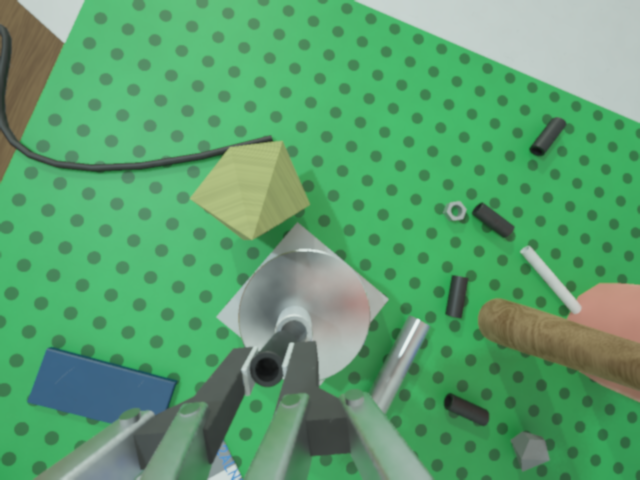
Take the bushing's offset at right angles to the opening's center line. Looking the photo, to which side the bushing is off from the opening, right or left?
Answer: Left

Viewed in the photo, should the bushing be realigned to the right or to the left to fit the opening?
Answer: Right

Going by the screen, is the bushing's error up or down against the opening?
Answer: The error is down on the screen.

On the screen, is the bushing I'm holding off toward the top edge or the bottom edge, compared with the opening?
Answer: bottom

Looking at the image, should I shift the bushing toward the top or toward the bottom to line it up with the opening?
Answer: Shift it toward the top of the image.

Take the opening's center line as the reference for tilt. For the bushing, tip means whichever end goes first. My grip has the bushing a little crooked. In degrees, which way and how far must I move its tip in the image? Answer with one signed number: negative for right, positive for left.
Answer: 8°
